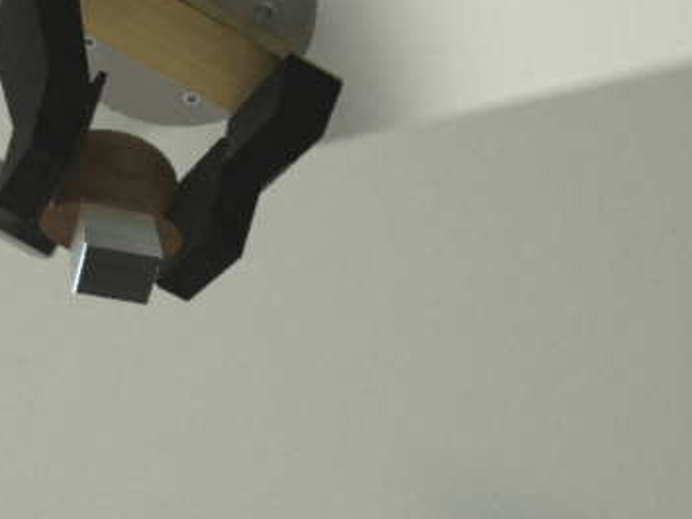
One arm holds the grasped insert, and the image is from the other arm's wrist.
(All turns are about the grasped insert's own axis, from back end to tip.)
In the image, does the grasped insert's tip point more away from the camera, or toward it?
toward

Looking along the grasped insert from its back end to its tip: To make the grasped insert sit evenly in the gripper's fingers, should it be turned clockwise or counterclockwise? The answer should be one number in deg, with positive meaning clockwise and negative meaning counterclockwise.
-18

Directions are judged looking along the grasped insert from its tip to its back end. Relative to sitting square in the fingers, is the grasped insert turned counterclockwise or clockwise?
counterclockwise
